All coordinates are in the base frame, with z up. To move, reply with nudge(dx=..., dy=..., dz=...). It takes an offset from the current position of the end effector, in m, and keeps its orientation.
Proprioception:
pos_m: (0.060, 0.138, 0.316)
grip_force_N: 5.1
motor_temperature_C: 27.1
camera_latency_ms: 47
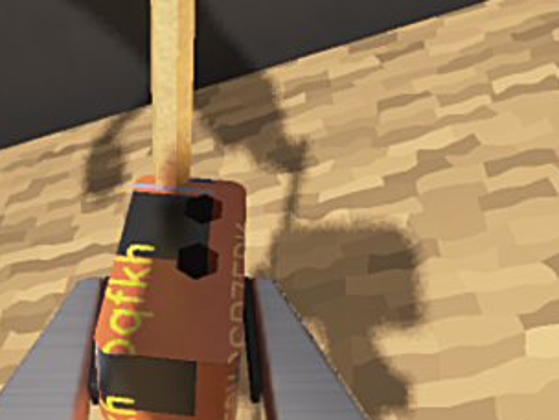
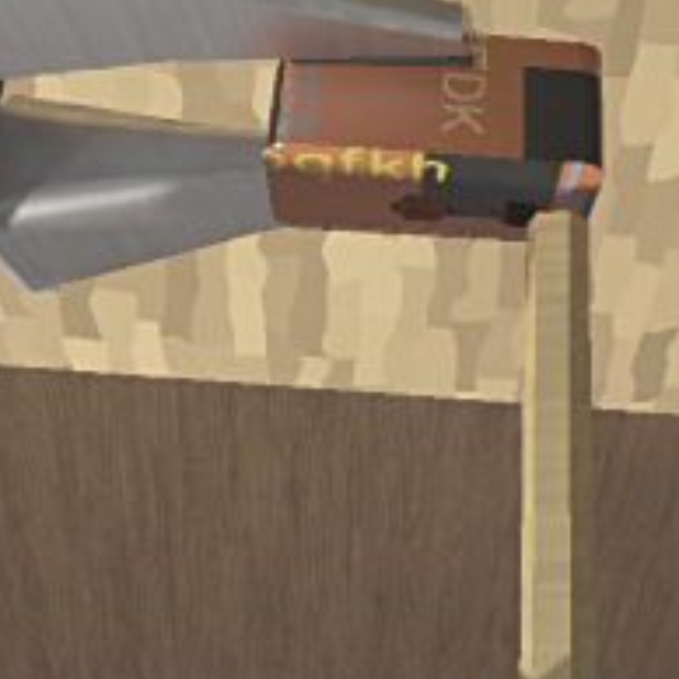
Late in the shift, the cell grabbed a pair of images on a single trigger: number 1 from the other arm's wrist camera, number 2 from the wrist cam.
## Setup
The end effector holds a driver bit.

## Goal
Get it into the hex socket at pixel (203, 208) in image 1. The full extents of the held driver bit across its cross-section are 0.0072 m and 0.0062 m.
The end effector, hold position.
nudge(dx=0.000, dy=0.000, dz=0.000)
